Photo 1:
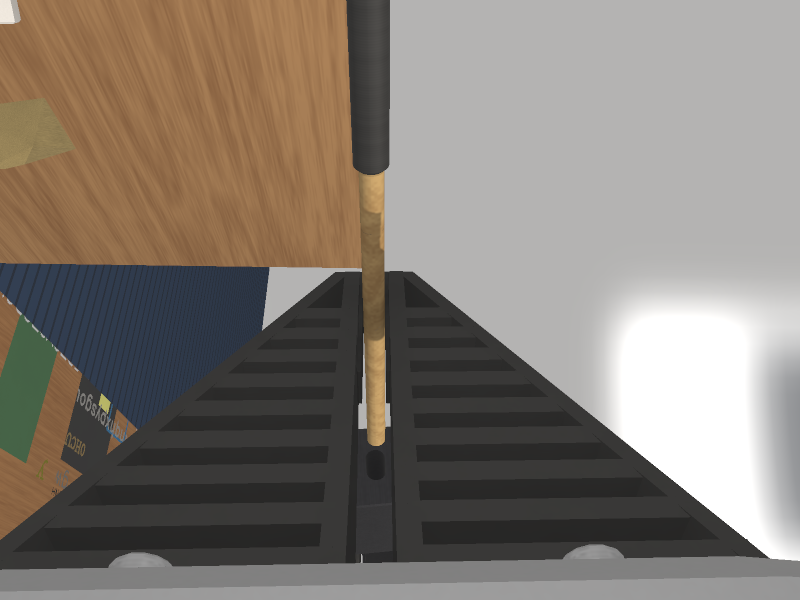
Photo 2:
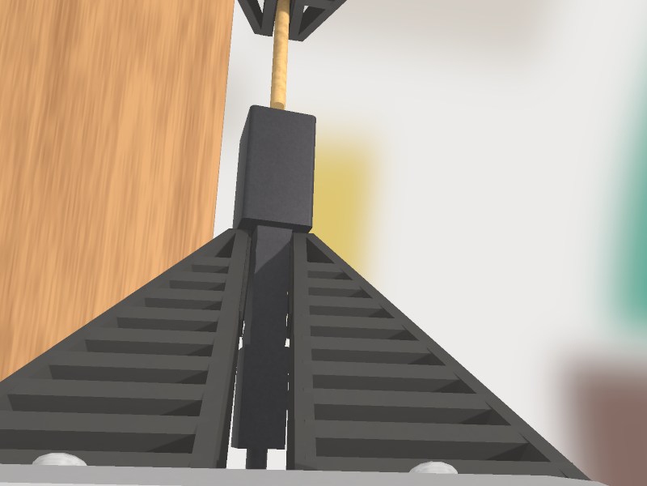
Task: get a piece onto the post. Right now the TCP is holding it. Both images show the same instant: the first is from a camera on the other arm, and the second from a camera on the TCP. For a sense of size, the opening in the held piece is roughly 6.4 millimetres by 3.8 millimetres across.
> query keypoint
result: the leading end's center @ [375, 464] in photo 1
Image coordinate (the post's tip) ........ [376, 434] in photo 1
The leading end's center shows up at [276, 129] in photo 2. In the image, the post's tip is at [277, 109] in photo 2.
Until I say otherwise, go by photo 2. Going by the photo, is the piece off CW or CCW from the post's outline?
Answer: It's off 6° CW.
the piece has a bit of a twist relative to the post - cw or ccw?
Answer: cw
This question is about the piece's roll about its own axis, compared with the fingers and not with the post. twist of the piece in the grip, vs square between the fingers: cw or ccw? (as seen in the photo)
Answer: cw
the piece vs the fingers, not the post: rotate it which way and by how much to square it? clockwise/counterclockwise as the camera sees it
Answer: counterclockwise, 11°
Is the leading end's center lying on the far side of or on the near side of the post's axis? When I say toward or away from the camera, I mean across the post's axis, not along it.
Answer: near side
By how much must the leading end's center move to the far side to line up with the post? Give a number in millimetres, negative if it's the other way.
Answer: 2.0
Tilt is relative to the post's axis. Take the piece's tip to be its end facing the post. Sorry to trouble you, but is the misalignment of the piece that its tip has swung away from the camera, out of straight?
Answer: No
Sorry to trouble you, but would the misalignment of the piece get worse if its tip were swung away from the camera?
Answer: No
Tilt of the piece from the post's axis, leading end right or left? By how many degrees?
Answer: right, 1 degree
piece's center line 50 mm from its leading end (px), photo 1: [378, 554]
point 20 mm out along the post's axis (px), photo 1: [377, 491]
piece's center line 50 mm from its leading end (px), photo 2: [262, 359]
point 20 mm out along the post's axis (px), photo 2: [273, 183]
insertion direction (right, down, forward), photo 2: [0.00, -0.89, 0.45]
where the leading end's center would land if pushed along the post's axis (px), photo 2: [277, 103]
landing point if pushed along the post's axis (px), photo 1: [375, 442]
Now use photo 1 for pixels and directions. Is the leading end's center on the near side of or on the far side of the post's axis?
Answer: near side
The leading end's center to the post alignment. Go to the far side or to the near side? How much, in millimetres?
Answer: far side, 2.0 mm
